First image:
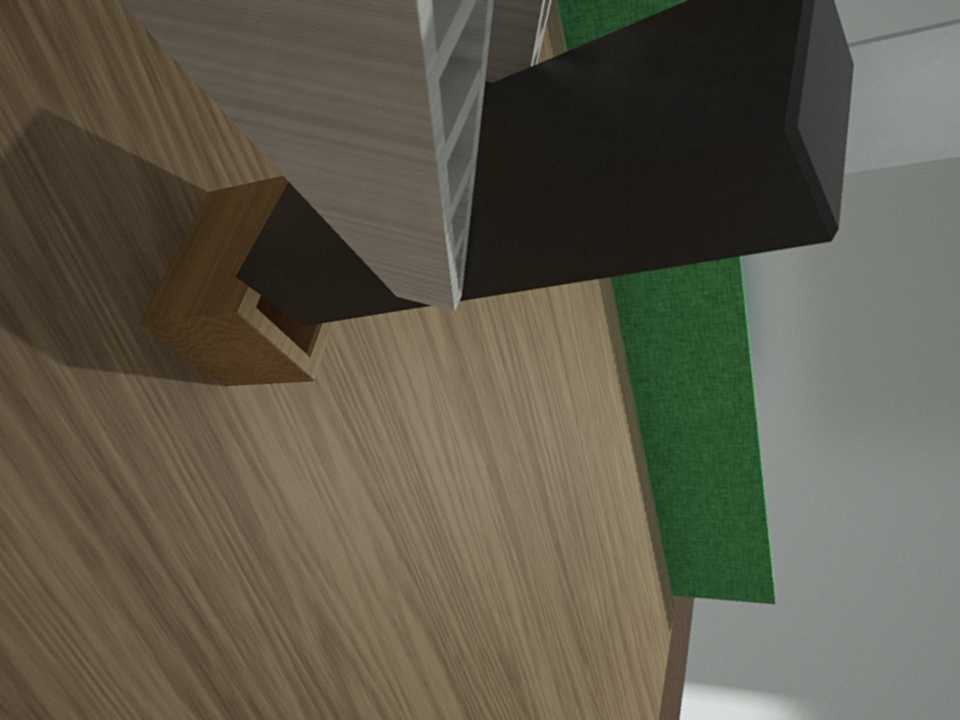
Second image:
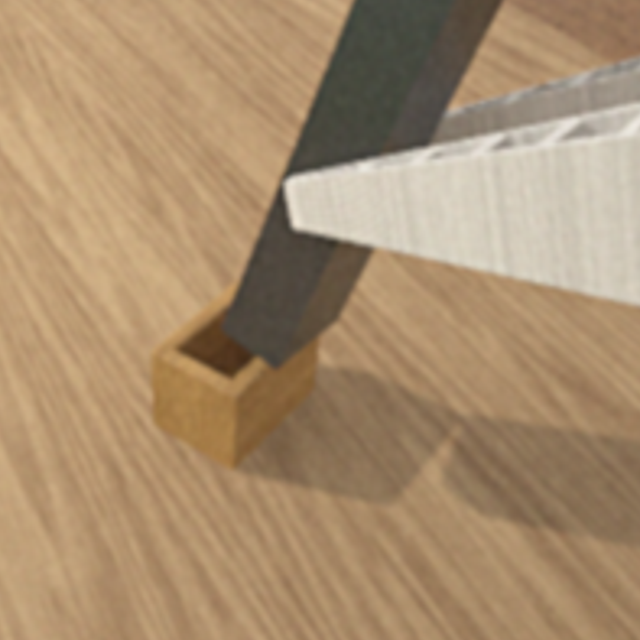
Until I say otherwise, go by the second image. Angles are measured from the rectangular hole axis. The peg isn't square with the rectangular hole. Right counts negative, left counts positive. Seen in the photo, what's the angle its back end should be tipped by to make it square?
16°
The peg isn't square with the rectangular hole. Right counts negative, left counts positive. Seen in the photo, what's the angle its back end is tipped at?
-16°
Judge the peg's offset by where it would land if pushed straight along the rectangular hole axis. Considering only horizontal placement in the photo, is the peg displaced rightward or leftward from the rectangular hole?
It's displaced rightward.
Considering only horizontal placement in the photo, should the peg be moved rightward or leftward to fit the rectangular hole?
It should be moved leftward.
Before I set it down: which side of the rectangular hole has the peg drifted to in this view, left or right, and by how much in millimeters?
Right, 13.8 millimeters
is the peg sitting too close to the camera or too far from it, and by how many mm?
too close to the camera, 6.4 mm
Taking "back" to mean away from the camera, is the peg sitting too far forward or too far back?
too far forward
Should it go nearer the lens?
No
